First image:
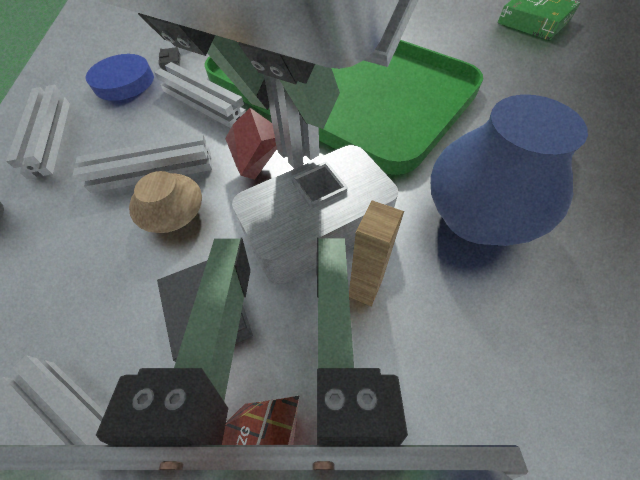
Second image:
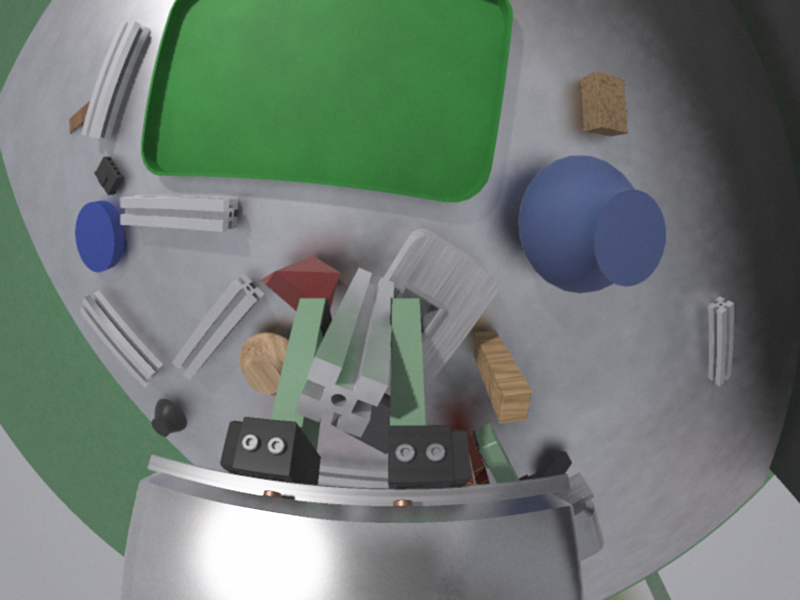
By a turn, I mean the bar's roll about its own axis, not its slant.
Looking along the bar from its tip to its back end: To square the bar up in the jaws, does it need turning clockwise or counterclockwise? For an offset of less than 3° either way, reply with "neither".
Clockwise
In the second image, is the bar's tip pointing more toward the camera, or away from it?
Away
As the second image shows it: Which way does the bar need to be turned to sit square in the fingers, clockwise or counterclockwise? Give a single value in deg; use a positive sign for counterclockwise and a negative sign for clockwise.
24.2
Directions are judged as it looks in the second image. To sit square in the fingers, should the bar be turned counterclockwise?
Yes
